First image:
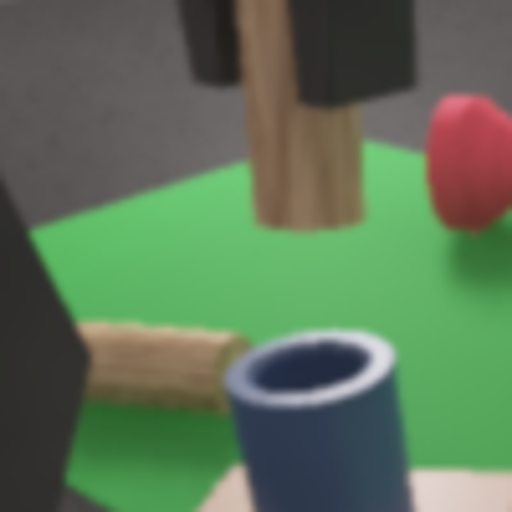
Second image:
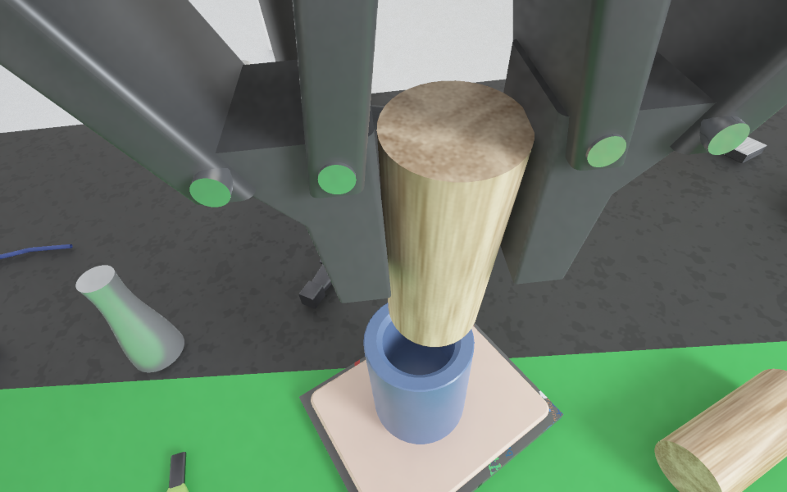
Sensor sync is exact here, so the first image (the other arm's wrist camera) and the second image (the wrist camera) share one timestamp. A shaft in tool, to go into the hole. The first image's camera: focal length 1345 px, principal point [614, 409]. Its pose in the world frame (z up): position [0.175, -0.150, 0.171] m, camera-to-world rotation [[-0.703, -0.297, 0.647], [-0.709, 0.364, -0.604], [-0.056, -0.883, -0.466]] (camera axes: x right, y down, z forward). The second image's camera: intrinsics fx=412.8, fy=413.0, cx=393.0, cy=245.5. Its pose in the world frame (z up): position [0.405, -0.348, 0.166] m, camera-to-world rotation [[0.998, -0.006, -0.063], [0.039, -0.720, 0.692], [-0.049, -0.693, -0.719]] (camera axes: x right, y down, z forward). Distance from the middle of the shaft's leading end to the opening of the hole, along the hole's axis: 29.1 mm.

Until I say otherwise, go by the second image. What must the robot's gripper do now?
Swing the shaft's upper end 2° left and 8° to the far side, pivoting on its bottom. Shift the shaft 3.9 mm left and 7.9 mm to the far side. Then guide it straight in.
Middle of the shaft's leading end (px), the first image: [309, 219]
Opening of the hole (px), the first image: [309, 365]
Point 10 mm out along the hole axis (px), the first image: [301, 322]
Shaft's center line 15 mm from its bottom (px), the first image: [305, 145]
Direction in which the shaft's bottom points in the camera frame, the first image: [-0.02, 0.94, 0.35]
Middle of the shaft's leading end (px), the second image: [432, 304]
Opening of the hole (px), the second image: [418, 338]
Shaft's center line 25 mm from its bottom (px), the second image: [439, 247]
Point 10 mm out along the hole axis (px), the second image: [418, 320]
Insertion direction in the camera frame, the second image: [0.05, 0.69, 0.72]
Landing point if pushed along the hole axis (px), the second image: [430, 361]
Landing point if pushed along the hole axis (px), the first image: [331, 348]
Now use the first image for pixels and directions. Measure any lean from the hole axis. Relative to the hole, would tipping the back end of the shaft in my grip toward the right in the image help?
No
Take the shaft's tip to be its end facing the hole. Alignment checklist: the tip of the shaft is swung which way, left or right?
left
